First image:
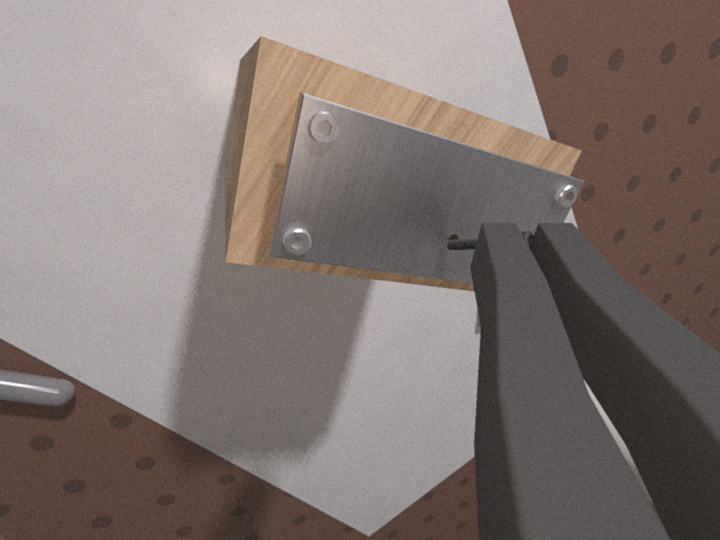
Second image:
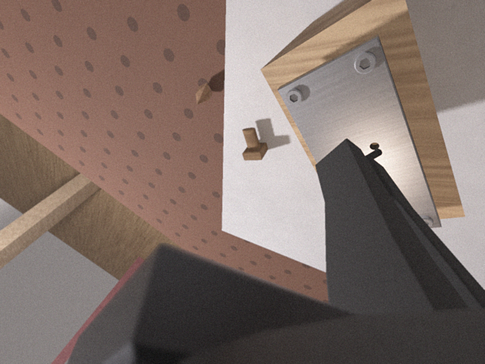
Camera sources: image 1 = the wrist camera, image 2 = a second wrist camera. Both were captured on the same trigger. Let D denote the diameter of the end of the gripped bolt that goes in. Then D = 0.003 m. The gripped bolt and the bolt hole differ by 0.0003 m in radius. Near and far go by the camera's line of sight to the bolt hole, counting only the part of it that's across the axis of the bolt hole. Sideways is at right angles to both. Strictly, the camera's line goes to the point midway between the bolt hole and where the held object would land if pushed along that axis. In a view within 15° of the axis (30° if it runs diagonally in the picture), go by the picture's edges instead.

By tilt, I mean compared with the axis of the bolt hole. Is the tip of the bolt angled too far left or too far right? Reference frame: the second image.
Too far right
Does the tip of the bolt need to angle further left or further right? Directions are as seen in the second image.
Further left
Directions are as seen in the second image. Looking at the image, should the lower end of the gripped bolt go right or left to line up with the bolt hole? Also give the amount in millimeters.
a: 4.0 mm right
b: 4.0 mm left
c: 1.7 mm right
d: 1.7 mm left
d
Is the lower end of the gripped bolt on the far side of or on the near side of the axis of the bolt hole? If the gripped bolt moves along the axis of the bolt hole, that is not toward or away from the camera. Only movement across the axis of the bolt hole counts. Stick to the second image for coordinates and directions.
Far side
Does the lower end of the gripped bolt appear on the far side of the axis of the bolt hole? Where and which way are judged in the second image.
Yes
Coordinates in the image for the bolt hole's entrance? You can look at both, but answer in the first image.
(453, 239)
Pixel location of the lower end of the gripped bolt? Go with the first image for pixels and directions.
(449, 245)
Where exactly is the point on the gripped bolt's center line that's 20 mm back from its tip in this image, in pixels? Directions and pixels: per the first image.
(519, 241)
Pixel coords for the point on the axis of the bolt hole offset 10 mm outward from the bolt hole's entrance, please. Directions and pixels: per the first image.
(473, 253)
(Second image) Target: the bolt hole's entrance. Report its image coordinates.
(374, 146)
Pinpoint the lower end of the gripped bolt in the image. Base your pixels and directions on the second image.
(379, 152)
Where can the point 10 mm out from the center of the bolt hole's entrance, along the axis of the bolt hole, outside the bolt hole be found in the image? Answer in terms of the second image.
(373, 160)
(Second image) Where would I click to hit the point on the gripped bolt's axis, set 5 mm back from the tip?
(371, 156)
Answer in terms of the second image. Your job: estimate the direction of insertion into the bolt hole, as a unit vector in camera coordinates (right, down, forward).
[0.39, -0.62, 0.68]
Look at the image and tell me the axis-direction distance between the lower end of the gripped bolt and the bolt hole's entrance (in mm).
2.0 mm
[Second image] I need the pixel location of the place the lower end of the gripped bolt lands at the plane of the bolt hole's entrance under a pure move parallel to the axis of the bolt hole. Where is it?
(379, 149)
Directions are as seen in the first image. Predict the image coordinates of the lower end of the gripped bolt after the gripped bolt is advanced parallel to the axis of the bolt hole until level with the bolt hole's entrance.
(446, 242)
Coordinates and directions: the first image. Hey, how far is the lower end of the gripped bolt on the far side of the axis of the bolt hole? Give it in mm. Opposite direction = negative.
-1.4
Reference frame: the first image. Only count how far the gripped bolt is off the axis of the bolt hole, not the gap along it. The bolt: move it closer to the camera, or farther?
Farther
